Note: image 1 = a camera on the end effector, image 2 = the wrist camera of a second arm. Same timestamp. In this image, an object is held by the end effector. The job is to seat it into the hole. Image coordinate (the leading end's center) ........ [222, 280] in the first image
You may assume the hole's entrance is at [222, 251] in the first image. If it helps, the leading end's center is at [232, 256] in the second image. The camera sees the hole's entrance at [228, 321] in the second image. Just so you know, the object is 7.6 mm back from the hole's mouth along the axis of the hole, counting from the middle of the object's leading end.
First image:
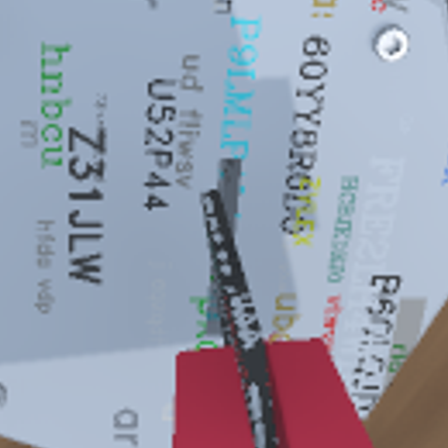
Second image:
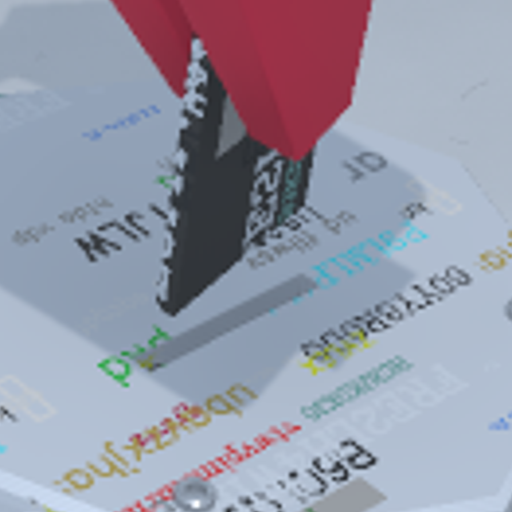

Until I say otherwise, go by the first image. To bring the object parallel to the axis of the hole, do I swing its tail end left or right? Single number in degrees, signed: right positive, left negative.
0
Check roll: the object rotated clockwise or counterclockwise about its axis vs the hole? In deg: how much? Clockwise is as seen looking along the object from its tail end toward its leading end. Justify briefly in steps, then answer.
Across its leading end, its midline runs from [214, 281] to [231, 278]
Matched to the hole, that would run from [214, 280] to [231, 280]
So it's rolled about 12° counterclockwise
Answer: Counterclockwise, 12°
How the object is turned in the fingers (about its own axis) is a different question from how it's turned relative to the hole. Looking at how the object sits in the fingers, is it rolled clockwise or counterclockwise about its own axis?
Counterclockwise
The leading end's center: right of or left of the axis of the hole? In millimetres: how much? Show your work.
Leading end at [222, 280], hole at [222, 251]
Gap along the axis ≈ 7.6 mm
Pushed straight in, it lands at [215, 251]
Its miss has a component of 7.0 px left
Scale that way ≈ 7.94 px/mm
Offset = 7.0 / 7.94 = 0.9 mm
Answer: Left, 0.9 mm
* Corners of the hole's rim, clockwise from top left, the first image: [219, 158], [242, 159], [225, 335], [205, 335]
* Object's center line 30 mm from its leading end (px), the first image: [263, 433]
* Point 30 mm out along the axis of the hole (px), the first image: [258, 382]
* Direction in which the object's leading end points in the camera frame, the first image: [-0.12, -0.58, 0.81]
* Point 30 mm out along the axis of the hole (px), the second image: [272, 69]
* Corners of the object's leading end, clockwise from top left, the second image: [155, 309], [287, 198], [304, 206], [173, 319]
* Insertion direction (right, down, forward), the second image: [-0.14, 0.77, 0.63]
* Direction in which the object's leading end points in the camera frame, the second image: [-0.13, 0.75, 0.65]
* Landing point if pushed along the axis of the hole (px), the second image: [221, 316]
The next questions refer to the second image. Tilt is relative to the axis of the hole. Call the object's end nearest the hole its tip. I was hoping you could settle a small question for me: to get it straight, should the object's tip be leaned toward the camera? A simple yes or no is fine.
Yes
